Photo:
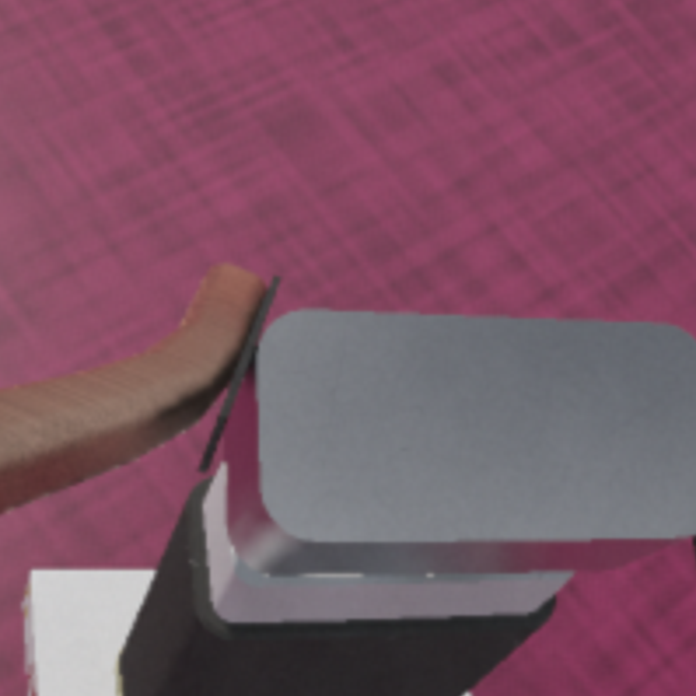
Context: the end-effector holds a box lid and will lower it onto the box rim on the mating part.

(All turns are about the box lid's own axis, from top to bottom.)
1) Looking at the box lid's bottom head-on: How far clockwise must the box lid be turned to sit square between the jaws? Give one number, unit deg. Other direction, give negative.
-21
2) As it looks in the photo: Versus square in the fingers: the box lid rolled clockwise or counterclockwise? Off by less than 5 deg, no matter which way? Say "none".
counterclockwise
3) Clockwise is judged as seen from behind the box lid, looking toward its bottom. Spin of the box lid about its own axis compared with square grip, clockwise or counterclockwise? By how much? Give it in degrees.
21 deg counterclockwise
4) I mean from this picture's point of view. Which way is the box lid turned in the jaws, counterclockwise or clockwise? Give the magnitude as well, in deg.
21 deg counterclockwise
